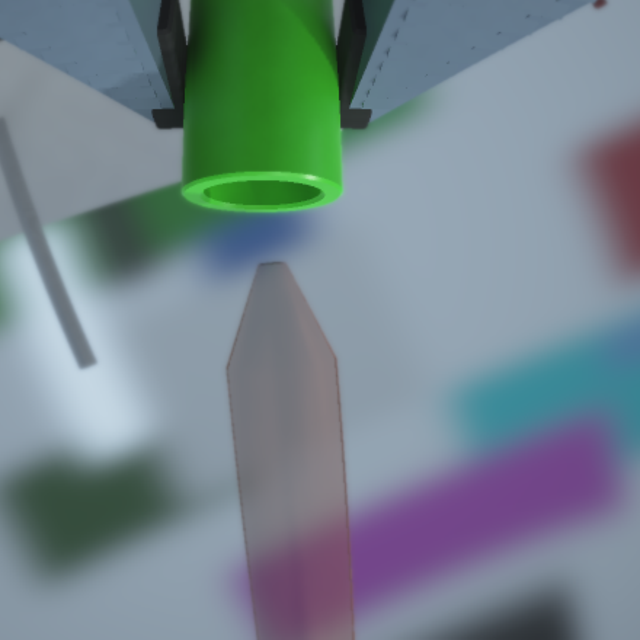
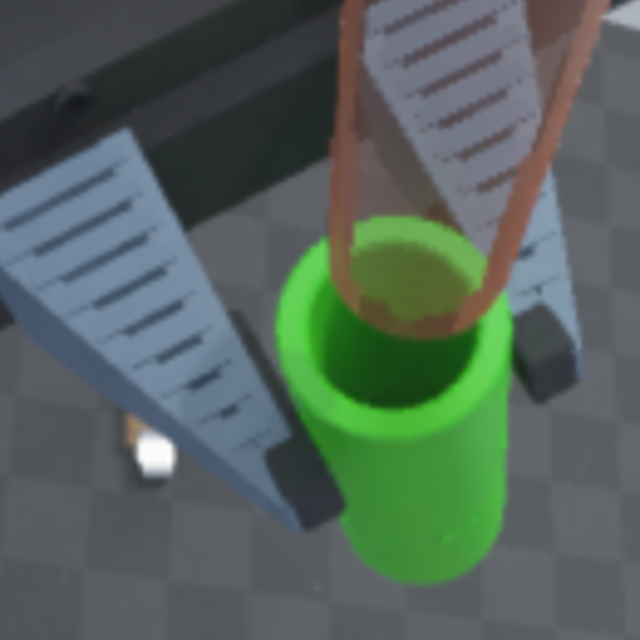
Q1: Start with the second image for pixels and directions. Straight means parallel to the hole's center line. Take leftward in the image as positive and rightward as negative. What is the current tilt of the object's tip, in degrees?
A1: 6°
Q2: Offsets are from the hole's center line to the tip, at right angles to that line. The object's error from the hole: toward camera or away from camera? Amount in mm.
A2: Toward camera, 1 mm.
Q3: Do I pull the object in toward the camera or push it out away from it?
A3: Push it out away from the camera, 1 mm.
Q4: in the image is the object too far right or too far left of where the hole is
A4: too far right
